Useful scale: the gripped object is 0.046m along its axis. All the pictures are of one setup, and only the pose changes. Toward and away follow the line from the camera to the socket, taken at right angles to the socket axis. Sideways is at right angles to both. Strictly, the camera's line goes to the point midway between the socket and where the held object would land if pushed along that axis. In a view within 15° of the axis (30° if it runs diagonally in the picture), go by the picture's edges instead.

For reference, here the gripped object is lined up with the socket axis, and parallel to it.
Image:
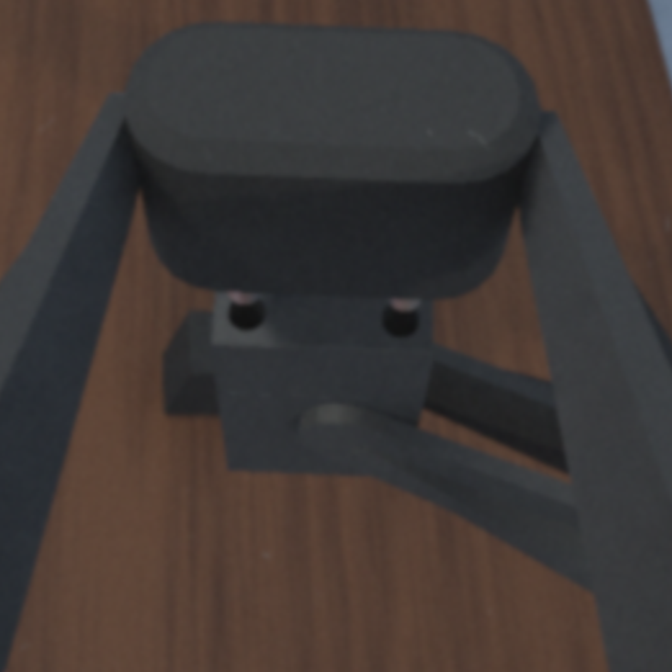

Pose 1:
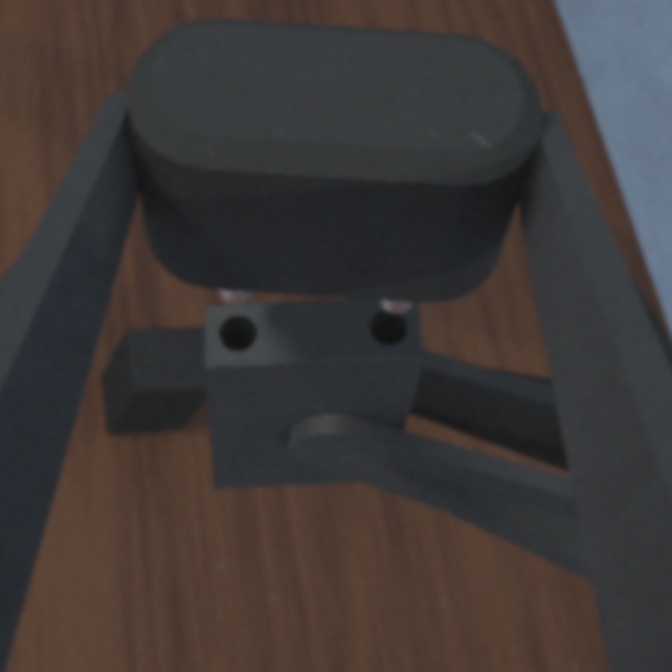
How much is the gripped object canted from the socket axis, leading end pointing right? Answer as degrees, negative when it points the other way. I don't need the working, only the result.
0
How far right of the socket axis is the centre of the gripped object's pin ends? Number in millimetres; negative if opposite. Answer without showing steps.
-0.1
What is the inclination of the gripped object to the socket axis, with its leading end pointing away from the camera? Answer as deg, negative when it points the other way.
0
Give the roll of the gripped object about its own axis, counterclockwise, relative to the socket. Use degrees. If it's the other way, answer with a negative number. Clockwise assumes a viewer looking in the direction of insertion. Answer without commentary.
-6

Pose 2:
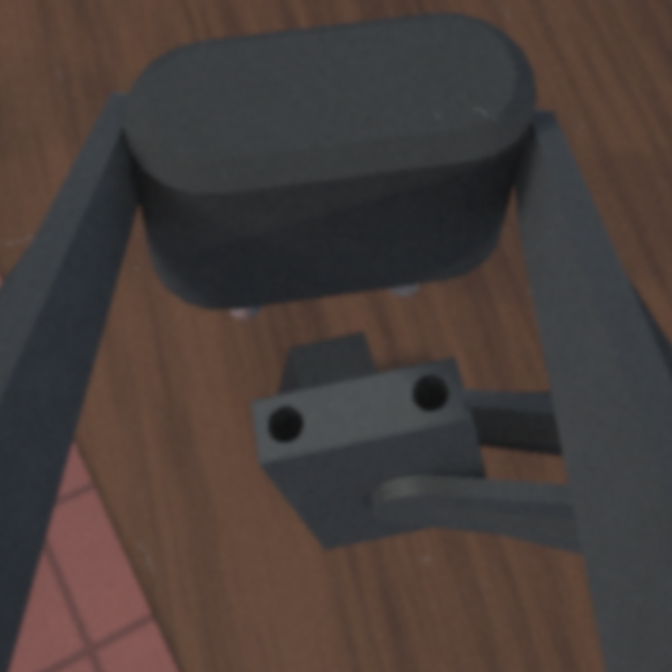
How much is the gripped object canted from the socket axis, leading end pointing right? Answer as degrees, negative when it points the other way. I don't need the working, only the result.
-11
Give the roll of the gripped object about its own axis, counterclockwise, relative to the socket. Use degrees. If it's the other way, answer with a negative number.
0

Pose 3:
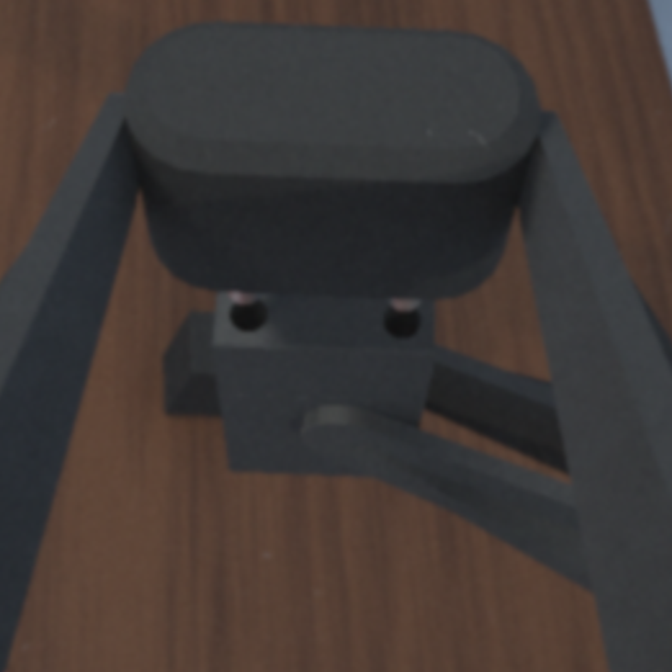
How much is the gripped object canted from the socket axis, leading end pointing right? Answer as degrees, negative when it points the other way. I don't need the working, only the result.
0
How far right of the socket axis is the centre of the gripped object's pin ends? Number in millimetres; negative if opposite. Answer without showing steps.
-0.2
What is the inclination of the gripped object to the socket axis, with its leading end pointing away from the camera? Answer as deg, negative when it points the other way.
0
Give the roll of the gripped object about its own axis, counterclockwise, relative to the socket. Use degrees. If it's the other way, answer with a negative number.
0

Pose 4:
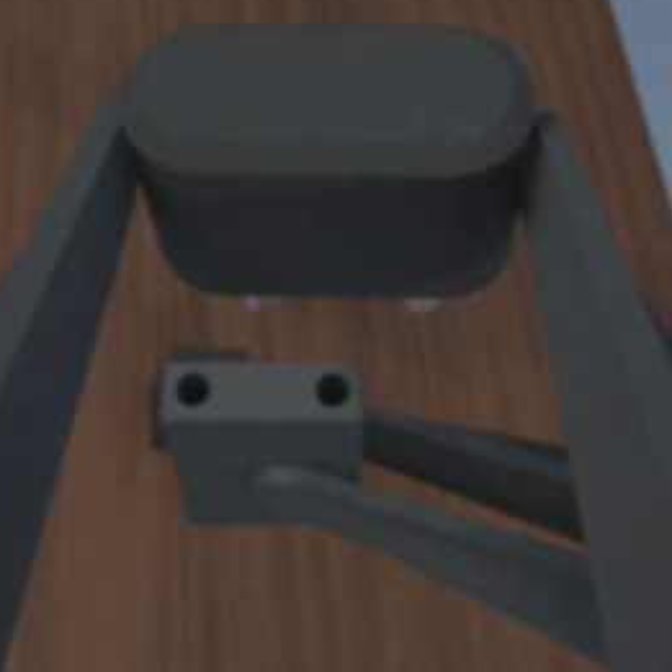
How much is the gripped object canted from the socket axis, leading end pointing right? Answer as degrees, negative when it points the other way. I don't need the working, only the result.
2
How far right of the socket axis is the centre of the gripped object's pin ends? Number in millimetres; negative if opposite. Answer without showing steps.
10.4
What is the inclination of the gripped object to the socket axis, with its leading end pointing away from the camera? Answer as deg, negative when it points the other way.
-1
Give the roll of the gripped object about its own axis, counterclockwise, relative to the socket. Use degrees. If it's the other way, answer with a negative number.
-2

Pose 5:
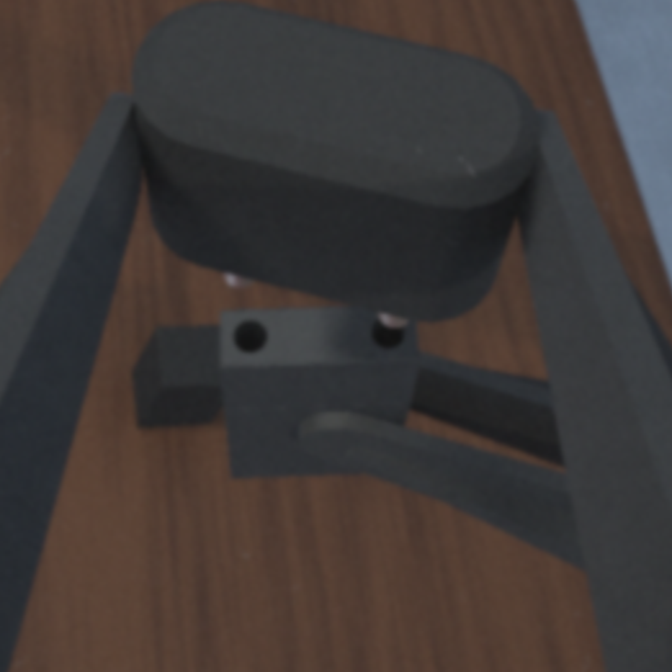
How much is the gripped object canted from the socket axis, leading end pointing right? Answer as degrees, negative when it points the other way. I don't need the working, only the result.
-1
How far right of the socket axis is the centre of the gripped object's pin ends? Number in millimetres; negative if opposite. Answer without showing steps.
-0.5
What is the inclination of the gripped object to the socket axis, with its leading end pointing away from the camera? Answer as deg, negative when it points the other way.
0
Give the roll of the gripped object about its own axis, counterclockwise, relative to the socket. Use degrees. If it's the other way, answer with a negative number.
-17

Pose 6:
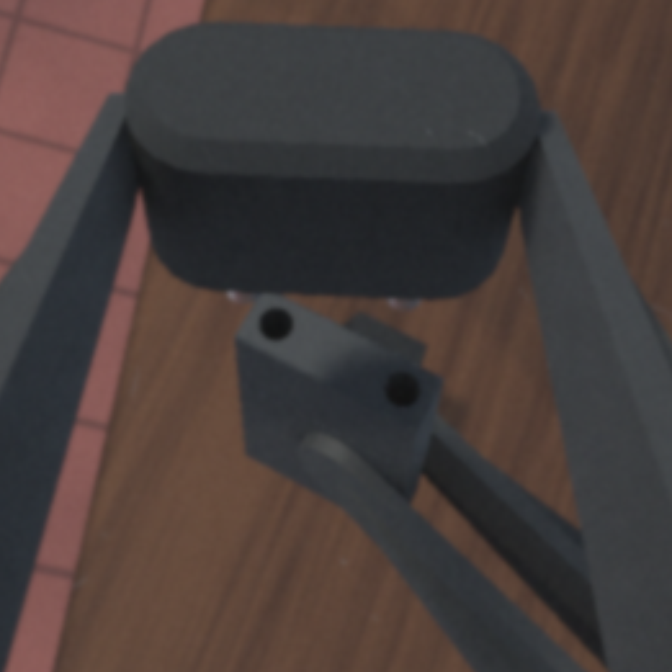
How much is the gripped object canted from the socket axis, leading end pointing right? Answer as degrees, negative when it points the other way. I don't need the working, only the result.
0
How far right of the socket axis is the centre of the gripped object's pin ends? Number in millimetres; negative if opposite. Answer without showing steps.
-2.1
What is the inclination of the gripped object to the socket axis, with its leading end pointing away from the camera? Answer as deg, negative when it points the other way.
0
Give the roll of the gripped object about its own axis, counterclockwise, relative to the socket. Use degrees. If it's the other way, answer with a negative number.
26

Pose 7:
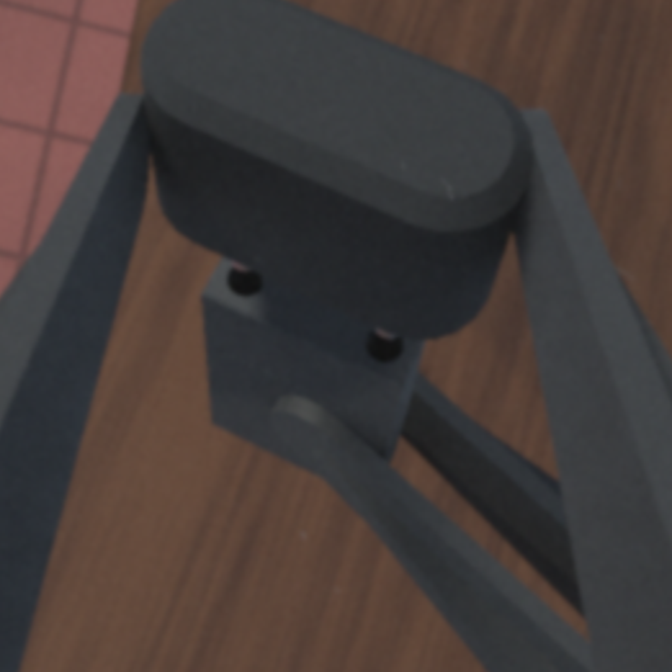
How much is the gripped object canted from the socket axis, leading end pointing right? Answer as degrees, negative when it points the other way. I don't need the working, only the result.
0
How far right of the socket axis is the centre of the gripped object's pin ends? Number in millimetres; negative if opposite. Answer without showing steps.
0.1
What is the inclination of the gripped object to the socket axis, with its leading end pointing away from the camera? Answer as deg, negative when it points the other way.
0
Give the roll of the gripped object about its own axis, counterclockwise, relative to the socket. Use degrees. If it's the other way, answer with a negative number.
0
